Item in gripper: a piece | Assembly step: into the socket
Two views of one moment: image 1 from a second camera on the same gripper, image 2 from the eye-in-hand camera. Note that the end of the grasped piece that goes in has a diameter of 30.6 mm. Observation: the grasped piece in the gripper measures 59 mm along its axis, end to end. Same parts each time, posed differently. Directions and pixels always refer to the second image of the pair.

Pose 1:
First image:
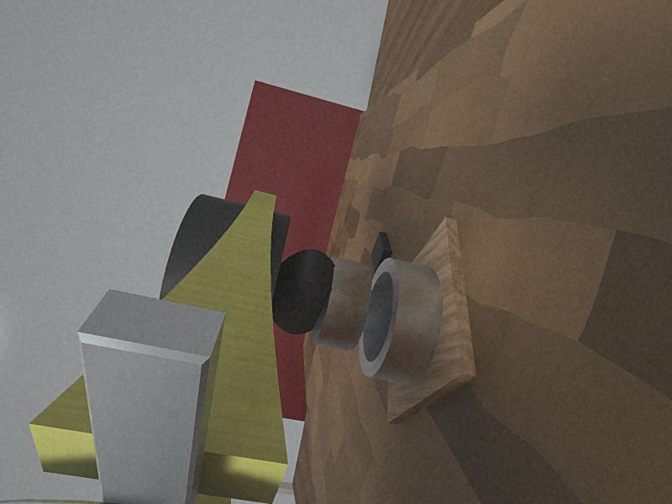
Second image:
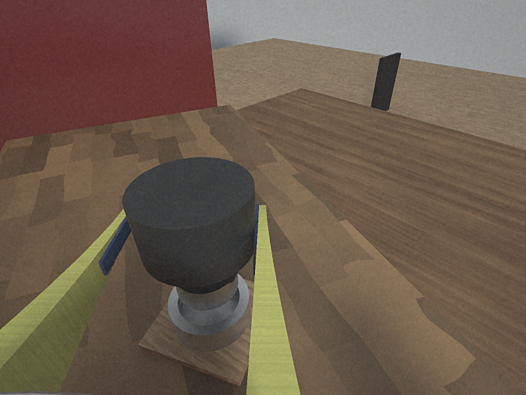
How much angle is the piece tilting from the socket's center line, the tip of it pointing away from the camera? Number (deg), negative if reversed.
-0.8
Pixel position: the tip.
(208, 285)
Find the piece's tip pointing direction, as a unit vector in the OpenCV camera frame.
[0.02, 0.82, 0.57]

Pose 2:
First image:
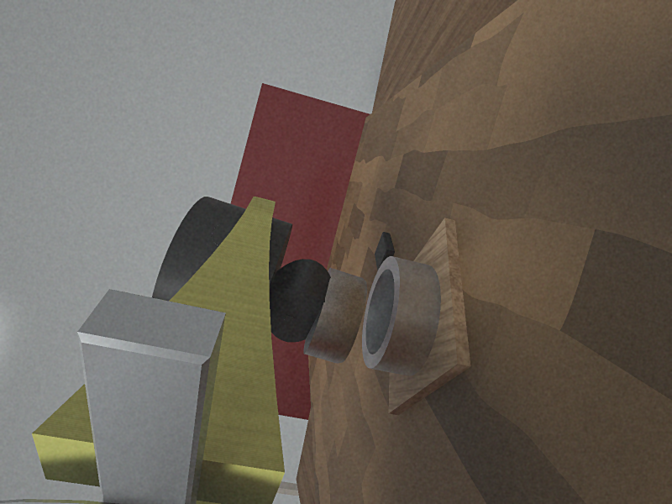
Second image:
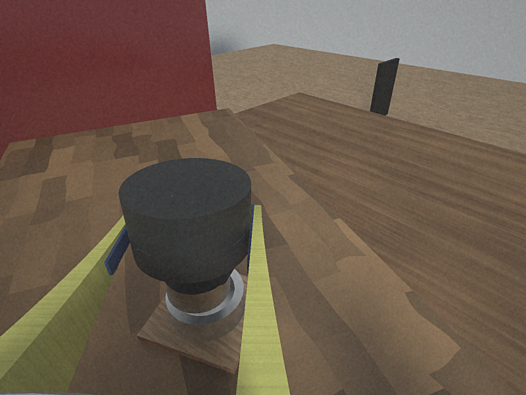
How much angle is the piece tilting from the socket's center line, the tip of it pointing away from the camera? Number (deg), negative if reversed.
-3.8
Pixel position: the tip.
(199, 289)
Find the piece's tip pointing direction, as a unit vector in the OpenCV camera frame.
[-0.02, 0.86, 0.50]

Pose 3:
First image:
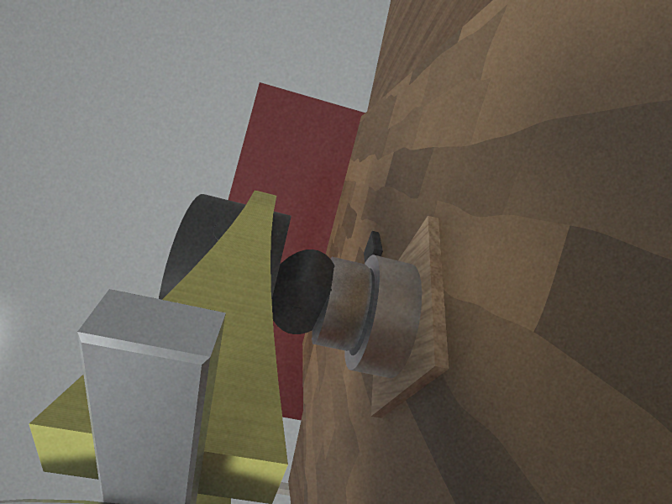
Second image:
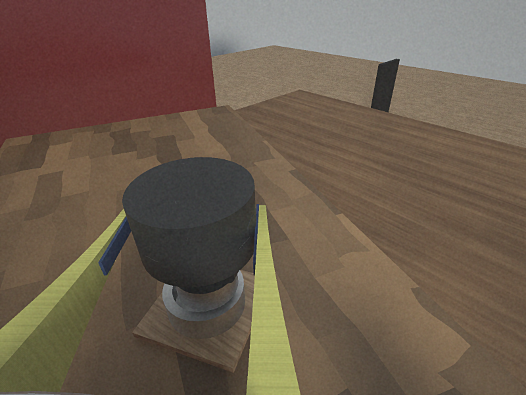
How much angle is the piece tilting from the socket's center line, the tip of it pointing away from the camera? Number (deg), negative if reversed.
0.0
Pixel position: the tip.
(208, 285)
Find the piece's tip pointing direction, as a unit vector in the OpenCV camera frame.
[0.02, 0.82, 0.57]
